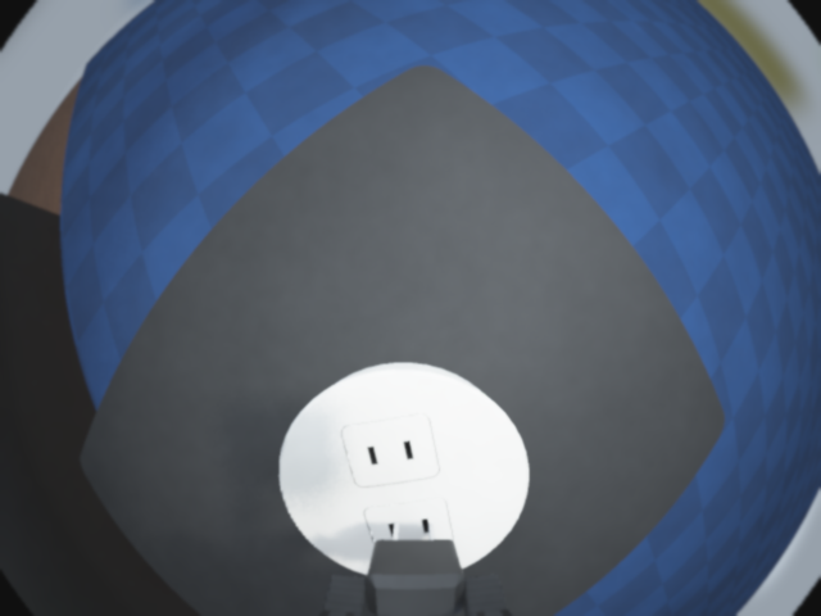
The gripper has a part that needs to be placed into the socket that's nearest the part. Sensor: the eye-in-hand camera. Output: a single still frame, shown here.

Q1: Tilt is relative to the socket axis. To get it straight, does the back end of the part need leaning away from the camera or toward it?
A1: Away from the camera
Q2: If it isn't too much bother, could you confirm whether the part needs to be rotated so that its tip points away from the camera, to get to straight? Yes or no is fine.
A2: No
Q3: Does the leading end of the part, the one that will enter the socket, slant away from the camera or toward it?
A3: away
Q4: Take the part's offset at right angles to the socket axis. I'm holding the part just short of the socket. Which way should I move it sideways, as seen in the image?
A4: Left.
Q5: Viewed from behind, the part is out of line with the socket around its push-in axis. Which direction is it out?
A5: Clockwise
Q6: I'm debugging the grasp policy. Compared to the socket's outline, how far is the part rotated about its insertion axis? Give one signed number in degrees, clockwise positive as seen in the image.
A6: 11°
